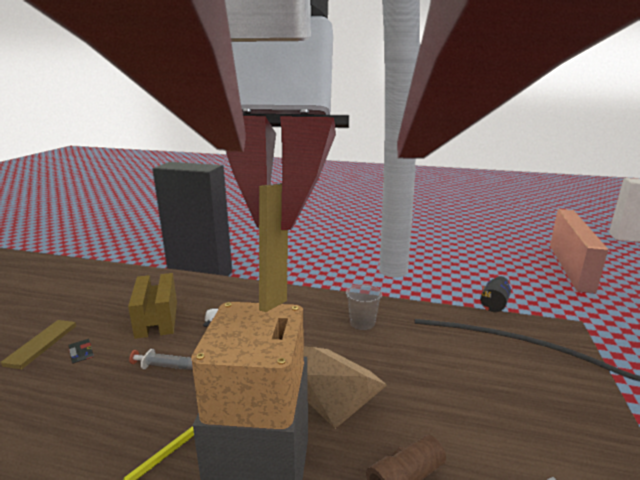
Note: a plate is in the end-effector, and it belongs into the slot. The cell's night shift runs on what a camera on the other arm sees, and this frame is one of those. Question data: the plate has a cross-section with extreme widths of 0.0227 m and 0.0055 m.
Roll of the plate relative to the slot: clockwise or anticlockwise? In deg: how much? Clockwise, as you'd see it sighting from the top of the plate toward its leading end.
25° clockwise

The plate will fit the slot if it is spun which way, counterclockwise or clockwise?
counterclockwise

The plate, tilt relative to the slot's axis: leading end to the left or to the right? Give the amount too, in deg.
3° left

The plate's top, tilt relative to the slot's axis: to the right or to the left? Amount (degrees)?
3° right

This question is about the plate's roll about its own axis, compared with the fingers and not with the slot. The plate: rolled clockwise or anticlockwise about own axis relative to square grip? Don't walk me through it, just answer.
clockwise

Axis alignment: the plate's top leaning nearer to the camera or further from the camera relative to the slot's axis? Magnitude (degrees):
9° further

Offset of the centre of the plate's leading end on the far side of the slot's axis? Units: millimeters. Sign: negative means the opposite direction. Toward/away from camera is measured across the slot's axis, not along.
5.5

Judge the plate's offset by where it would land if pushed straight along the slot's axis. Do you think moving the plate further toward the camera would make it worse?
No
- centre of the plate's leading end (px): [273, 305]
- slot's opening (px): [280, 328]
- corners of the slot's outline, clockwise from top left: [278, 317], [288, 318], [282, 339], [271, 339]
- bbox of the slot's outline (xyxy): [271, 317, 288, 339]
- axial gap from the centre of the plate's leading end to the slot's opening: 13.6 mm
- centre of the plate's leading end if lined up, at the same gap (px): [279, 309]
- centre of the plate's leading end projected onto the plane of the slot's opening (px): [274, 323]
